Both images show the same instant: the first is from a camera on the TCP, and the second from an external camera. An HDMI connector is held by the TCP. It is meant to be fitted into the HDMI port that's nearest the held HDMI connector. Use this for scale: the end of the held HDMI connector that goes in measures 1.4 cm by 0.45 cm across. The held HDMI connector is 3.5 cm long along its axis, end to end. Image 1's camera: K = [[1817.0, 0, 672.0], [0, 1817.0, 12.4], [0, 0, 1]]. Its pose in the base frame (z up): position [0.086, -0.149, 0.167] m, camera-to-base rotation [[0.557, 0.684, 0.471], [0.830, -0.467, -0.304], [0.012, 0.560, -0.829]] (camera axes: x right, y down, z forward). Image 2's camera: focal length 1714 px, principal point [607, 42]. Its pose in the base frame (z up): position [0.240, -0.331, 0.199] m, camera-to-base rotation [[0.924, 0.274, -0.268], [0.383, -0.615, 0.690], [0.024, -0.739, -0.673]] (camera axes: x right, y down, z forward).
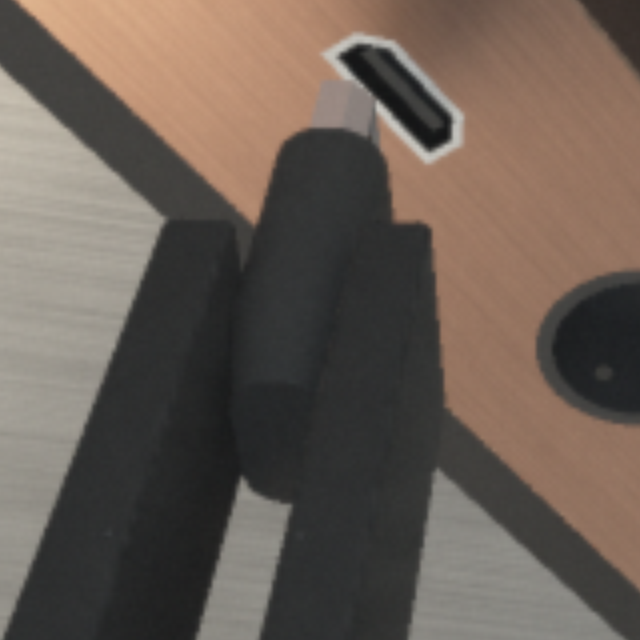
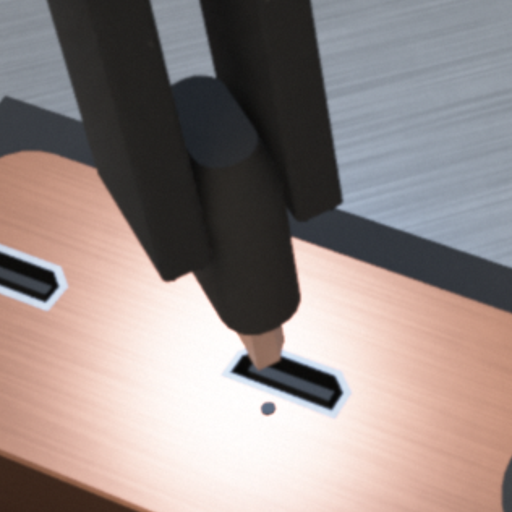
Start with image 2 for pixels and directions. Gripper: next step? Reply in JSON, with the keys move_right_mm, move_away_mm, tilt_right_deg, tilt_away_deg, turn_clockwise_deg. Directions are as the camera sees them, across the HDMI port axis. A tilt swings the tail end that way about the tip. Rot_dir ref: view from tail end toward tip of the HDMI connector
{"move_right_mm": 3.5, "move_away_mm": -1.5, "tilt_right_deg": 1, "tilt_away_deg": 3, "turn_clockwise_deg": -34}
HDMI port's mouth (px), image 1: [402, 94]
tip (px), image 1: [355, 138]
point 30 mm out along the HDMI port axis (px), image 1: [361, 311]
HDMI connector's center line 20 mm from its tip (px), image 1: [318, 297]
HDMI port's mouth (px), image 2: [290, 377]
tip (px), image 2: [250, 321]
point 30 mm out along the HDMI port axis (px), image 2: [263, 212]
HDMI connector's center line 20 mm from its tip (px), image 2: [228, 214]
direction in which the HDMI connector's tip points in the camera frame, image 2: [-0.02, 0.71, 0.71]
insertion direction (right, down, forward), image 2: [-0.02, 0.74, 0.67]
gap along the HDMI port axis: 10.1 mm
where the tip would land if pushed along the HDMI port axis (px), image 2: [260, 373]
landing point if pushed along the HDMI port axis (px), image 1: [369, 73]
